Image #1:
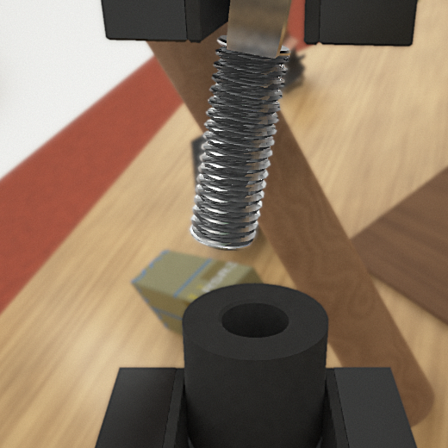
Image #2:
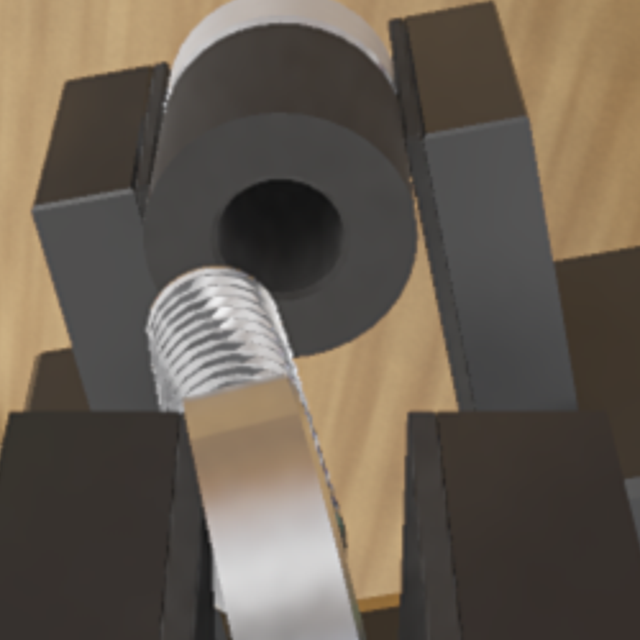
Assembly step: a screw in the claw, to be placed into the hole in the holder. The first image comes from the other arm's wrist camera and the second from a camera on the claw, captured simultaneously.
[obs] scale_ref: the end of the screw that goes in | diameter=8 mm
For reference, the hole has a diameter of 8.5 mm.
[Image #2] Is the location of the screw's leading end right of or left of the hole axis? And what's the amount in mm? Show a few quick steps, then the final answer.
Tip at (211, 321), hole at (280, 239)
Gap along the axis ≈ 10.6 mm
Pushed straight in, it lands at (219, 239)
Its miss has a component of 61.3 px left
Scale that way ≈ 15.13 px/mm
Offset = 61.3 / 15.13 = 4.1 mm
=> Left, 4.1 mm
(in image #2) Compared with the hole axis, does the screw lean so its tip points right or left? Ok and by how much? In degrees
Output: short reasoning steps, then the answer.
Tip at (211, 321)
20 mm back along its center line: (263, 527)
If it were straight, that would be at (191, 529)
The difference has a component of 71.2 px right
At about 20.21 px/mm, that's 71.2 / 20.21 = 3.5 mm
Its back end leans asin(3.5 / 20) = 10° that way, so its tip points left
=> Left, 10°
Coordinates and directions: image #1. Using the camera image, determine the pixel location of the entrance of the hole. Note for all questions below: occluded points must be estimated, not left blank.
(255, 317)
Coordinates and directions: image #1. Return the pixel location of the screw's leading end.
(221, 236)
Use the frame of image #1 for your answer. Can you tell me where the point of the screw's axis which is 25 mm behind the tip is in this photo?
(259, 15)
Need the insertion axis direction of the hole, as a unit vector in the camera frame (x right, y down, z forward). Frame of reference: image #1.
[0.00, 0.92, 0.39]
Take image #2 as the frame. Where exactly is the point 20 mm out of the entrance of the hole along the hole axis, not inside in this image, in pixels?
(276, 408)
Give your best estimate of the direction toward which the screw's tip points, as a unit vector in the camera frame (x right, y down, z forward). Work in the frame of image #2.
[-0.18, -0.34, 0.92]
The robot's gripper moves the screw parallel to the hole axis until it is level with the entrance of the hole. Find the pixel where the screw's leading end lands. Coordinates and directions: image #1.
(223, 313)
